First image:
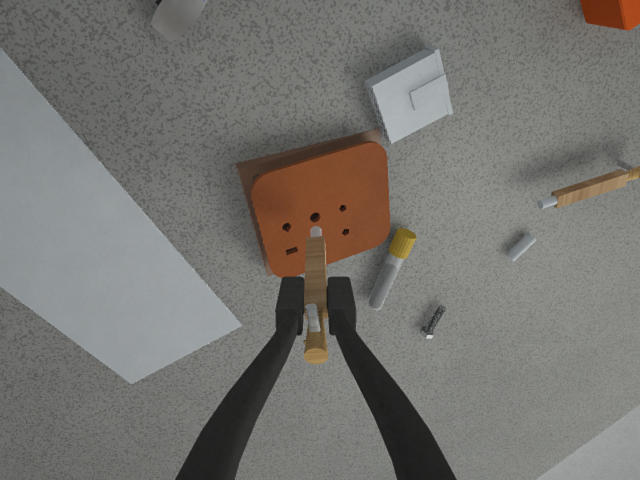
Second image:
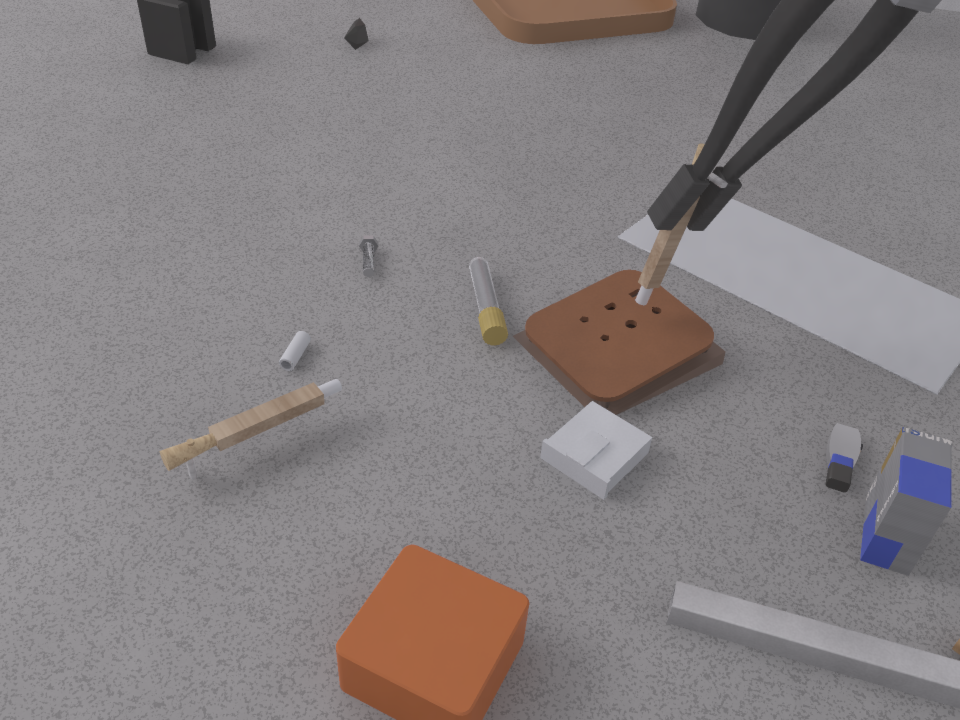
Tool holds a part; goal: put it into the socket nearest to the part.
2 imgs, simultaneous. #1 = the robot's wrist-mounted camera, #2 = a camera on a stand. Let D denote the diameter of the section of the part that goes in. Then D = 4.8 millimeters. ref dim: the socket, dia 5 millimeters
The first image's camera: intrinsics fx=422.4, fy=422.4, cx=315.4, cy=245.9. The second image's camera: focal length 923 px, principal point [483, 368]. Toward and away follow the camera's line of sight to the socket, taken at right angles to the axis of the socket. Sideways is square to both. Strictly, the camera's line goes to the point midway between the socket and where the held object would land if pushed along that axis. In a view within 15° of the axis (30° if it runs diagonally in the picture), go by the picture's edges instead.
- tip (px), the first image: [316, 230]
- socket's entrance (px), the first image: [315, 217]
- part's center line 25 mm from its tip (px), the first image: [316, 267]
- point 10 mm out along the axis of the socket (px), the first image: [323, 228]
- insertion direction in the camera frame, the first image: [-0.36, -0.52, 0.78]
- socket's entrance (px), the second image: [631, 324]
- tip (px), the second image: [640, 302]
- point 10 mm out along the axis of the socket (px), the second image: [633, 305]
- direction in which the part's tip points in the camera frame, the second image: [-0.27, 0.79, 0.55]
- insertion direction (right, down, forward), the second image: [0.04, 0.69, 0.72]
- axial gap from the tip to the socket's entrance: 10.5 mm
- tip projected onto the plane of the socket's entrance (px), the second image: [638, 321]
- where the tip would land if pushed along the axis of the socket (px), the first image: [307, 219]
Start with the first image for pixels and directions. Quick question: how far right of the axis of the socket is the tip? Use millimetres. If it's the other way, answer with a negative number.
-3.1
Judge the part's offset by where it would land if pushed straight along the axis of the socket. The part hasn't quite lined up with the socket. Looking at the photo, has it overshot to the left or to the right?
It has overshot to the left.
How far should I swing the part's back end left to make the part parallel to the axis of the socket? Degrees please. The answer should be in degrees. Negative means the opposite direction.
-19
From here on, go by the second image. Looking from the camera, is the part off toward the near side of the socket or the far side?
Far side
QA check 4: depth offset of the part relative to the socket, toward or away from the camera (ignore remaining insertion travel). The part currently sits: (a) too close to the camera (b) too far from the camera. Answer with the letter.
b
